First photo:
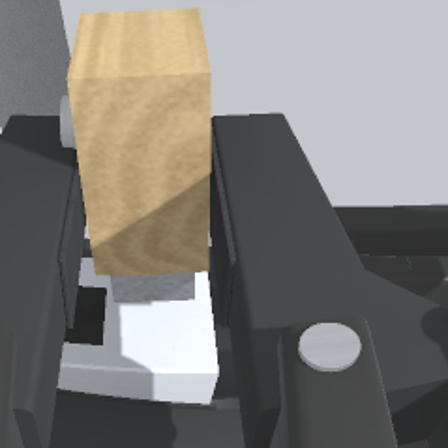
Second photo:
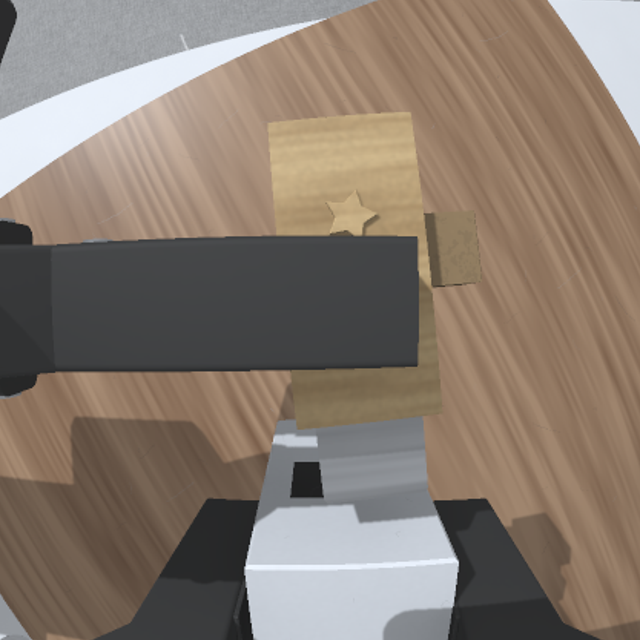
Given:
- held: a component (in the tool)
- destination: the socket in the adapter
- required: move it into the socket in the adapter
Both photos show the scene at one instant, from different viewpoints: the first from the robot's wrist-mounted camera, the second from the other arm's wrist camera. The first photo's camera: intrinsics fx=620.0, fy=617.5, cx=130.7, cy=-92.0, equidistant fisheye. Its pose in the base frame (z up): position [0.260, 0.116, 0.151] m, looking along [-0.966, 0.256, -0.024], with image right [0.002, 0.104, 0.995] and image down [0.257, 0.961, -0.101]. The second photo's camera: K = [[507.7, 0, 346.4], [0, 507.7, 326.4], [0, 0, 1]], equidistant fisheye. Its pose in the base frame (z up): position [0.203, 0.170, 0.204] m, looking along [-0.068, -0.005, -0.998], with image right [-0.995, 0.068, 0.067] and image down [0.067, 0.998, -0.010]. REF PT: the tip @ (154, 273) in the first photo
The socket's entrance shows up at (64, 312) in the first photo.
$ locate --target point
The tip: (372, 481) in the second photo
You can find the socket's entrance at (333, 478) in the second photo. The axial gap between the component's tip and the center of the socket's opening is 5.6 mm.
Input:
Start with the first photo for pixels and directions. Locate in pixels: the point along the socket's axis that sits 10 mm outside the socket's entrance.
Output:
(64, 266)

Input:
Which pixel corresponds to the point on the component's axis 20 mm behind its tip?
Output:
(147, 176)

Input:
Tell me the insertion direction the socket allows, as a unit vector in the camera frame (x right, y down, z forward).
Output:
[-0.07, 0.98, 0.20]

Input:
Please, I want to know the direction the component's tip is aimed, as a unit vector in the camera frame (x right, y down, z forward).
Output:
[0.06, 0.95, 0.29]

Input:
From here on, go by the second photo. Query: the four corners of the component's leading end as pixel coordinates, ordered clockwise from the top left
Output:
(326, 472), (409, 463), (425, 491), (327, 503)

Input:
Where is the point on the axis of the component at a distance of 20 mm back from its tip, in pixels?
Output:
(355, 311)

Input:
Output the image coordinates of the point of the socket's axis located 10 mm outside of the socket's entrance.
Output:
(332, 413)

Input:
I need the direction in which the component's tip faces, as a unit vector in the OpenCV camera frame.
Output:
[0.10, 0.99, 0.04]

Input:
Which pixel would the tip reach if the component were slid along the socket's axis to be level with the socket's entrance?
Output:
(371, 522)

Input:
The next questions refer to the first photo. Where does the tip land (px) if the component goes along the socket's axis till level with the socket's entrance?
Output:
(150, 298)

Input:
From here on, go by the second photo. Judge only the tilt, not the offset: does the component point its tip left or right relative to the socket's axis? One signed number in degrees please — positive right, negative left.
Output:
6

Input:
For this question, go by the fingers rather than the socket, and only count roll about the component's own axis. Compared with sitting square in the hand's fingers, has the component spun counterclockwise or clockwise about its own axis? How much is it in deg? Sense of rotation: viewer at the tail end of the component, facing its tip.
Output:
0 deg

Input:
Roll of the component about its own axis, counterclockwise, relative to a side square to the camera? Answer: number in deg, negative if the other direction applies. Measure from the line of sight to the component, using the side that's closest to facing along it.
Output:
3

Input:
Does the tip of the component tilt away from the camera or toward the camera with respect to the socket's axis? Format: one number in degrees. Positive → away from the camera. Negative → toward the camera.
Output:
-7

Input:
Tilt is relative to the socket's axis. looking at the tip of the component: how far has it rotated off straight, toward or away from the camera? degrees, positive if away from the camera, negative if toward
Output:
-7°

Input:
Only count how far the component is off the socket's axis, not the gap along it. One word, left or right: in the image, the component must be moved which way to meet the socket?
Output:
left

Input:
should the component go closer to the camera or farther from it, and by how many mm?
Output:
farther from the camera, 12 mm

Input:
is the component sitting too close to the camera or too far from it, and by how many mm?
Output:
too close to the camera, 12 mm
